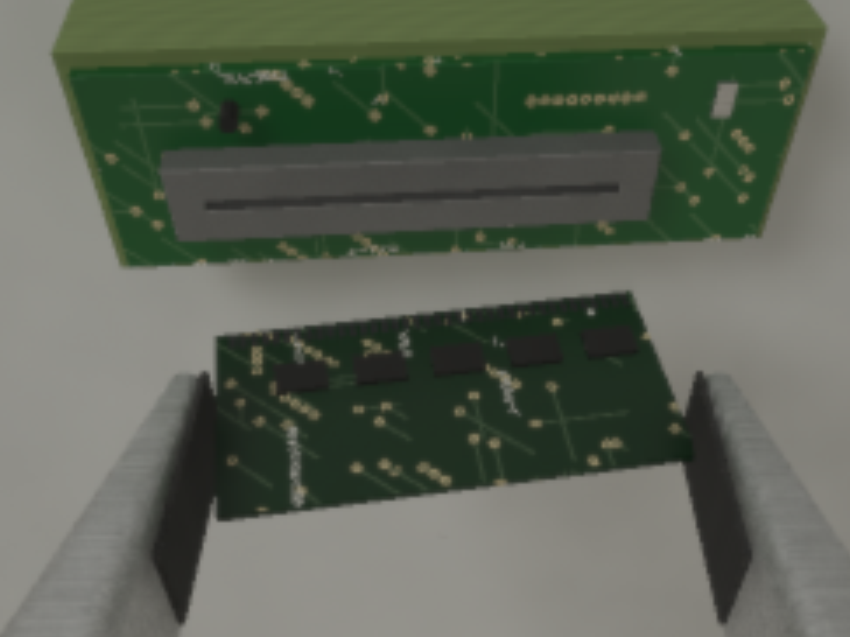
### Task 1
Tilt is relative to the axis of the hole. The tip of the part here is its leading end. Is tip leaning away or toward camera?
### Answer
toward

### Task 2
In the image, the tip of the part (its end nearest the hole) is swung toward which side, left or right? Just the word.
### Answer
left

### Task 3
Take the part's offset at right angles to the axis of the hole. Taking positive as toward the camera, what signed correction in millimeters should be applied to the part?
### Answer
+13 mm
